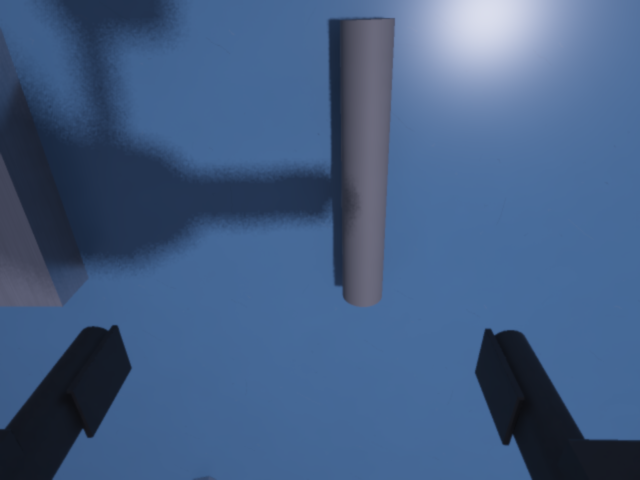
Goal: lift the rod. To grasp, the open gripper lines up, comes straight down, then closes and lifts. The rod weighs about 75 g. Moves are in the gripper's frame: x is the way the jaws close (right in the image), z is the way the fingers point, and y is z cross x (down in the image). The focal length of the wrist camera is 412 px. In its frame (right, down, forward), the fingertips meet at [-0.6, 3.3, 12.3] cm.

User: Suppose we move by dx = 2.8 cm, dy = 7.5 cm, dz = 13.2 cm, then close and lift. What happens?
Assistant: It's held firmly, and lifts cleanly.

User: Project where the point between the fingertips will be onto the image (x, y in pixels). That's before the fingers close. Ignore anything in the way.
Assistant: [360, 289]

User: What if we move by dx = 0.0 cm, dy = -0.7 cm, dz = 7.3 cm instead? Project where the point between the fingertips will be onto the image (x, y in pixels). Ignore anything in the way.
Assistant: [311, 219]

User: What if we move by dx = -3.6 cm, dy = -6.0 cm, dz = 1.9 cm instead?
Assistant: [166, 132]

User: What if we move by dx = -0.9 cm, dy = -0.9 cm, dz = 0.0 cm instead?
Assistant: [266, 325]

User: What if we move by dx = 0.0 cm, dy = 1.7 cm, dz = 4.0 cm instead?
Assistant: [309, 307]
